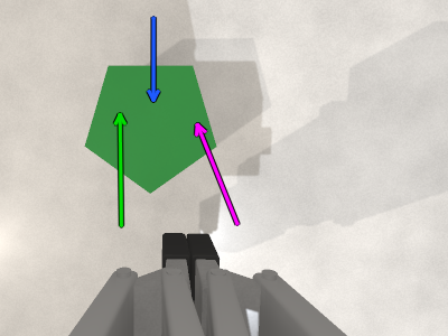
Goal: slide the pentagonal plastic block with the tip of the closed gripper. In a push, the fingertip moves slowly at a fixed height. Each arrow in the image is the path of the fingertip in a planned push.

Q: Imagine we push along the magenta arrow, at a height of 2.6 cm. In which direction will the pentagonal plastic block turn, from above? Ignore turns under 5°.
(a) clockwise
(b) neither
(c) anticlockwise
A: c
